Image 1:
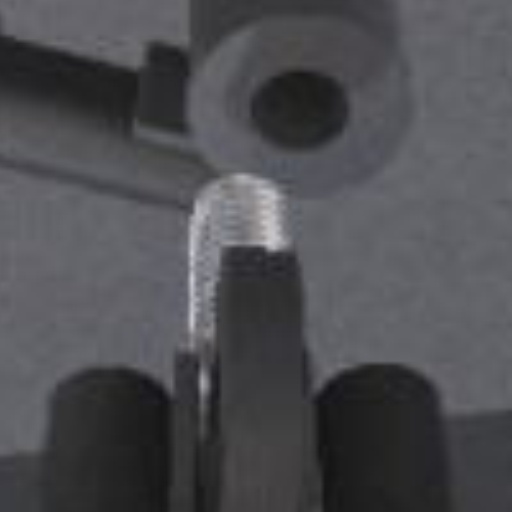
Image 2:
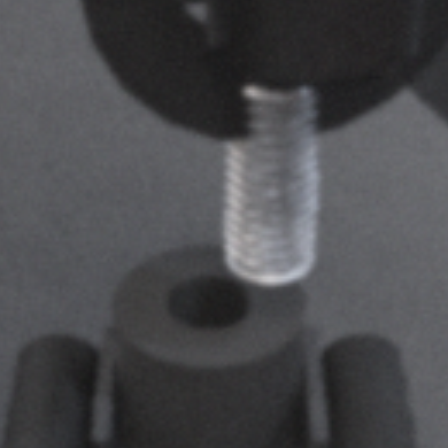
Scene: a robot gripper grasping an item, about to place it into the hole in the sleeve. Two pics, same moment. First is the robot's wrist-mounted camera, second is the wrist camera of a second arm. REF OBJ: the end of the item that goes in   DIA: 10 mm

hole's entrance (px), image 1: (300, 111)
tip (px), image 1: (242, 211)
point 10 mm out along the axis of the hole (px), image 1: (303, 169)
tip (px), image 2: (269, 258)
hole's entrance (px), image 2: (209, 302)
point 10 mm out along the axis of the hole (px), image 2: (208, 234)
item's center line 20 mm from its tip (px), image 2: (274, 100)
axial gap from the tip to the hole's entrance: 9.7 mm
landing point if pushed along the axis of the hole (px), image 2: (267, 324)
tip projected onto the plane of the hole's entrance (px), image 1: (241, 154)

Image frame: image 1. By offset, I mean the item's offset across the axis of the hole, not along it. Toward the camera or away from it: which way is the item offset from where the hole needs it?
Away

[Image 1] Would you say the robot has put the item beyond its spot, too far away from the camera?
Yes

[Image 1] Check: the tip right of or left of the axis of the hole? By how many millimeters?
left, 6.2 mm
